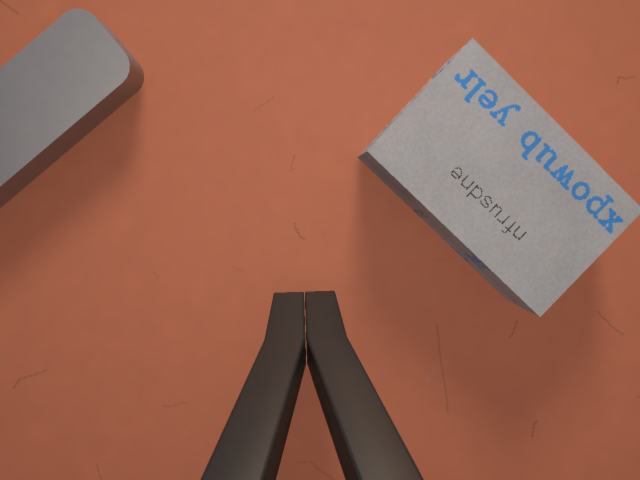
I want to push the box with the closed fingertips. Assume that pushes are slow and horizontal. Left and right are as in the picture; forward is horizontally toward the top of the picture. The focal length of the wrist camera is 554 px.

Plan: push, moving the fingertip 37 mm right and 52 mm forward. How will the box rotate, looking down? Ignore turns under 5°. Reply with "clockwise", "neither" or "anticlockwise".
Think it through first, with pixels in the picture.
The push goes from (304, 306) to (442, 114).
In the picture, it goes mostly up.
The center of mass is at (491, 181).
The push's line passes left of the center of mass.
Pushing up, left of the center of mass, turns it clockwise.
Answer: clockwise
